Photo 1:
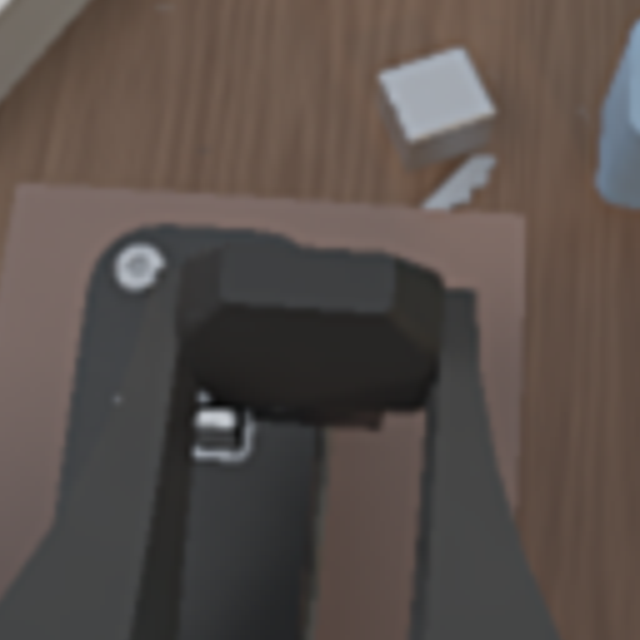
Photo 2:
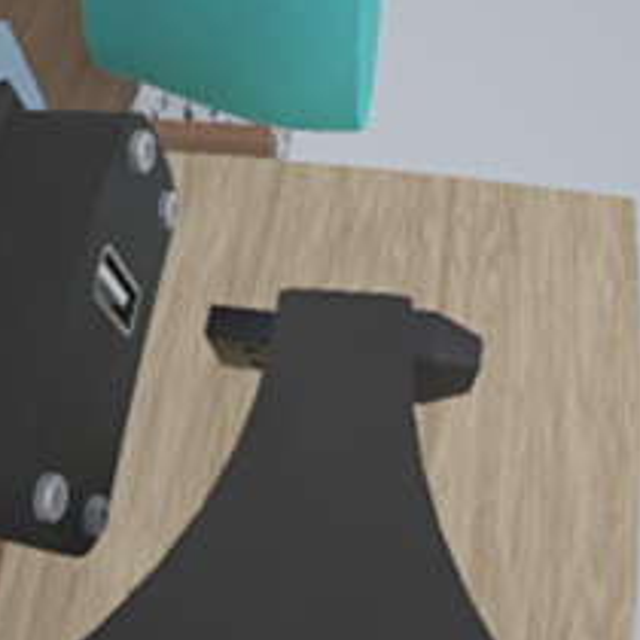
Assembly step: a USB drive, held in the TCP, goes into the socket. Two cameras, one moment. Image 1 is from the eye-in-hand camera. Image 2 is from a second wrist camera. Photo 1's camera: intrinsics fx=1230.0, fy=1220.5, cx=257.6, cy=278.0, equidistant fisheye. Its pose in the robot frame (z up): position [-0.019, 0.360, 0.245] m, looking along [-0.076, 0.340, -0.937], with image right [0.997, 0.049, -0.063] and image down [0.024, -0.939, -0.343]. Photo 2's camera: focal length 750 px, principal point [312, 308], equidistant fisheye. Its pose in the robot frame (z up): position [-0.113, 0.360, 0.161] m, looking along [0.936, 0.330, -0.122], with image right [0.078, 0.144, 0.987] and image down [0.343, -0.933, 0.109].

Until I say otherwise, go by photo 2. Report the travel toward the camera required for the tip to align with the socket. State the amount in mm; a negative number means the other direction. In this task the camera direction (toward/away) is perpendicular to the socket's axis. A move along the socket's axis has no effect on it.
+13.0

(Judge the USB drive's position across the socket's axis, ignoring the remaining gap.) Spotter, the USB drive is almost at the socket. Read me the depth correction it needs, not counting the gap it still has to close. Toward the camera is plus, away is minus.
+13.0 mm

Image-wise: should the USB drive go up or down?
Up

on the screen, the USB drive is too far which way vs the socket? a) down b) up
a
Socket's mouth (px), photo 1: [182, 422]
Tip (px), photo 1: [318, 403]
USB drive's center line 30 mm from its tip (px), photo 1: [309, 296]
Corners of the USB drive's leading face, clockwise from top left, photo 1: [254, 374], [385, 384], [382, 432], [249, 422]
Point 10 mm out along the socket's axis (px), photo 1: [168, 397]
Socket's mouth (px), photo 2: [118, 292]
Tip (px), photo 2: [215, 336]
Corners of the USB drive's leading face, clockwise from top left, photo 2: [209, 302], [227, 336], [220, 367], [202, 336]
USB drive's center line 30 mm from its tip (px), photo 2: [446, 363]
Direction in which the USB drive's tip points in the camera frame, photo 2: [-0.99, -0.11, 0.13]
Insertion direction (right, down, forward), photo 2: [-0.99, -0.11, 0.12]
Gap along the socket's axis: 9.1 mm
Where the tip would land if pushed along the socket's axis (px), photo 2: [150, 328]
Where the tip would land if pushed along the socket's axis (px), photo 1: [319, 425]
